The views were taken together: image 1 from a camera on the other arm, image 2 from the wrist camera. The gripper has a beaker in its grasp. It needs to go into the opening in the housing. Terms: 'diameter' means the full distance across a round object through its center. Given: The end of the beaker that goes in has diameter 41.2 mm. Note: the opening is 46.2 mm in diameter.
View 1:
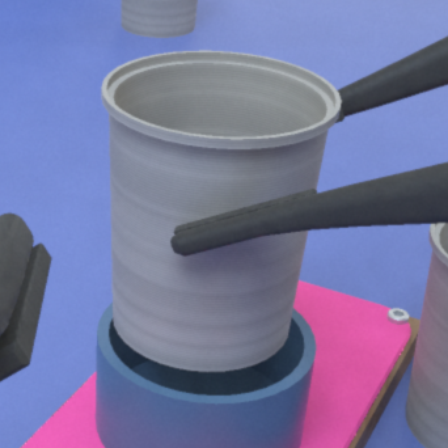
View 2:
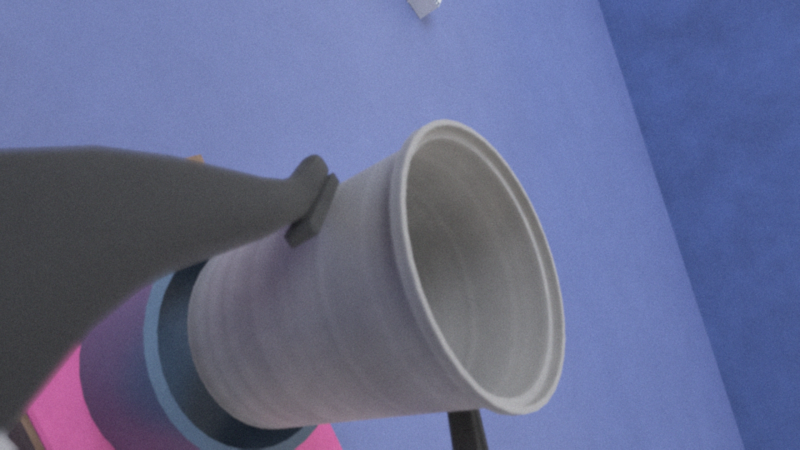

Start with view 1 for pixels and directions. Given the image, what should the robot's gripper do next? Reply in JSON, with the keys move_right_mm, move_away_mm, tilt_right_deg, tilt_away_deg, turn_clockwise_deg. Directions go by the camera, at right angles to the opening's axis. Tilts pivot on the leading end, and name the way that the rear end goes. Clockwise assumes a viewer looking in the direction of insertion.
{"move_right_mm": 1.6, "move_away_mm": -0.4, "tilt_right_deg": 0, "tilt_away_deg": 0, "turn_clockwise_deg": 0}
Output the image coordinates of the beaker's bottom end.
[200, 318]
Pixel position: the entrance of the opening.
[206, 334]
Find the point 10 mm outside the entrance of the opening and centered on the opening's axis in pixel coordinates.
[209, 299]
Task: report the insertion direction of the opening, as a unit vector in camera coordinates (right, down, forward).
[-0.02, 0.85, 0.52]
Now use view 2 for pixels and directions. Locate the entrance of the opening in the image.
[255, 337]
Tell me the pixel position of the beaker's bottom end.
[272, 329]
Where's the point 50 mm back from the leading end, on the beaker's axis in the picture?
[462, 268]
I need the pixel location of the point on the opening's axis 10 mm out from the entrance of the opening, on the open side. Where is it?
[285, 328]
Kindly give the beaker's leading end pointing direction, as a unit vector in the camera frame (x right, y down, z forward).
[-0.77, 0.31, 0.56]
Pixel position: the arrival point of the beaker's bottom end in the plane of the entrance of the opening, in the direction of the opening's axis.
[260, 333]
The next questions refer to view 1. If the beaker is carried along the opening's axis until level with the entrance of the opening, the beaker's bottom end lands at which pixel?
[199, 333]
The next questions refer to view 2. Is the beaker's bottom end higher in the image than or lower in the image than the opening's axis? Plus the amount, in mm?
Higher, 0.6 mm
